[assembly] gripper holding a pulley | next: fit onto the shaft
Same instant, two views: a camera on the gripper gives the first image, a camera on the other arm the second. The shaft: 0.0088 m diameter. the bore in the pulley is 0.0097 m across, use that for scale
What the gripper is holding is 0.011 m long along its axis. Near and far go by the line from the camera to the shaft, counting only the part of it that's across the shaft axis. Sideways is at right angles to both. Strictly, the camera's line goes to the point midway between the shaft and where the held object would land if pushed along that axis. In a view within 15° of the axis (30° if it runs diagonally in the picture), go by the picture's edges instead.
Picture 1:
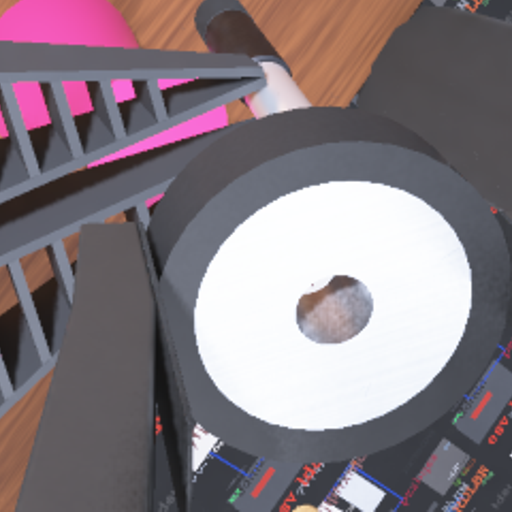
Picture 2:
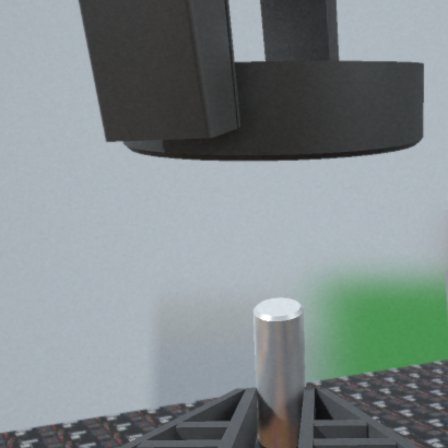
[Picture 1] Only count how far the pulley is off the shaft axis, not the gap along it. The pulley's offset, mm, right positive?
-9 mm

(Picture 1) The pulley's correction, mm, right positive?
9 mm

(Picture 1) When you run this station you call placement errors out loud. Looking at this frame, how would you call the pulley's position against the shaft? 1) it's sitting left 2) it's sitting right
1
